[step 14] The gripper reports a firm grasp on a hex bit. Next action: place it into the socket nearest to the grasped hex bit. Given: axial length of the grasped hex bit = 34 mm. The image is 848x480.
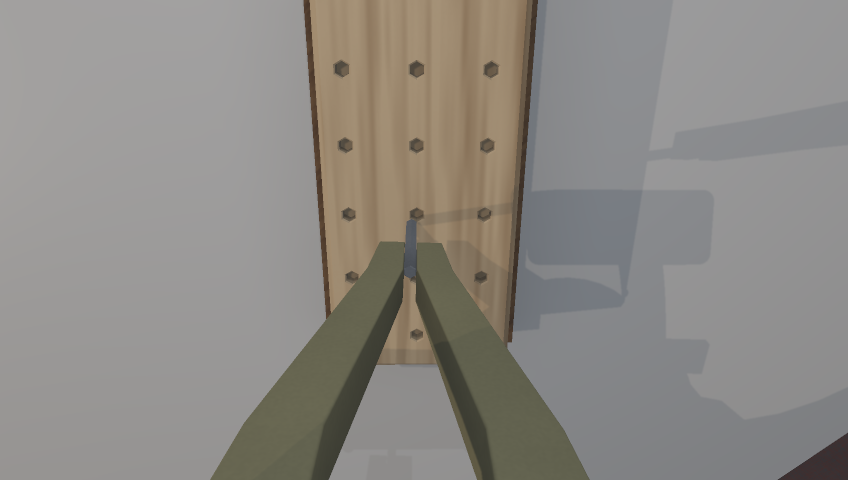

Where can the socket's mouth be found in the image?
[417, 215]
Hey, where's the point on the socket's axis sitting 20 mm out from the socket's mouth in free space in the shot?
[416, 240]
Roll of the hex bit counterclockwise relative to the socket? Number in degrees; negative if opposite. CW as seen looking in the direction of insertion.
-2
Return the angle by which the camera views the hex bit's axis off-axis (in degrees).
21
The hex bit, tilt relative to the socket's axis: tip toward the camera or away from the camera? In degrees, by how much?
0°
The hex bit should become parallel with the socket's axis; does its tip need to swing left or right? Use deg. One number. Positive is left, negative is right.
0
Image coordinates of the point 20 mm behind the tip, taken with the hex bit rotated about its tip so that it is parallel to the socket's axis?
[410, 250]
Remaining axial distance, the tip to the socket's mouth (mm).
2 mm
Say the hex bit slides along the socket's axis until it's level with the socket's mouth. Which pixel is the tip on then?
[411, 222]
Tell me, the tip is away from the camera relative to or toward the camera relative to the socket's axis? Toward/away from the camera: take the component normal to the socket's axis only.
Away
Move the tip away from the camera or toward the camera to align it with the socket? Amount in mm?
2 mm toward
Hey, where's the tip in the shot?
[411, 224]
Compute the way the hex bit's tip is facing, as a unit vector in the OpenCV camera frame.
[-0.01, -0.38, 0.92]
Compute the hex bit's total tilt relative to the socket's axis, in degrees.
0
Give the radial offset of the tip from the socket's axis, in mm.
3
